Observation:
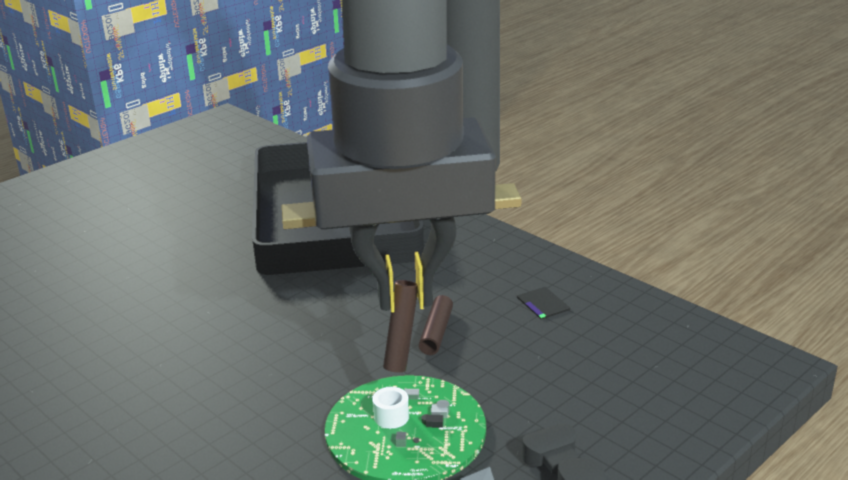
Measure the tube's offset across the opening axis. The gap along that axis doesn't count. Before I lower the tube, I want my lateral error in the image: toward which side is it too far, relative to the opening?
The right.

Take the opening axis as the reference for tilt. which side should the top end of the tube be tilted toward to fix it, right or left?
left

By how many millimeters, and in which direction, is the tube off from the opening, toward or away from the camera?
5.3 mm away from the camera

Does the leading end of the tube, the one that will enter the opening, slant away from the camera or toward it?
toward
